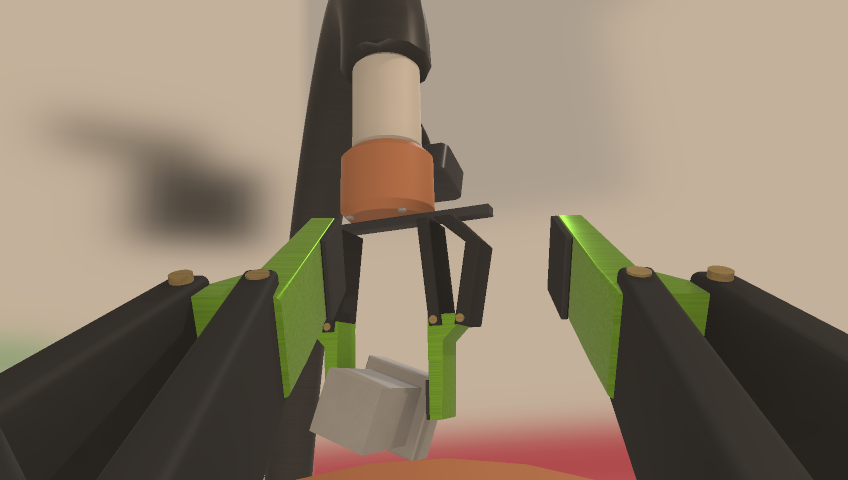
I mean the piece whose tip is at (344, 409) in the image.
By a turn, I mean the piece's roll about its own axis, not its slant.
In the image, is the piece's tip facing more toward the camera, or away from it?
toward
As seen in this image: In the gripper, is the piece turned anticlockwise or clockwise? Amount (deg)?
clockwise, 20°
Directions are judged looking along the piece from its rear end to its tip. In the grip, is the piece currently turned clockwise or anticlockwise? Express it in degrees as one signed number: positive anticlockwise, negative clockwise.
+20
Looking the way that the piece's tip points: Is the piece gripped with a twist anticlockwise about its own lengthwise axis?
yes
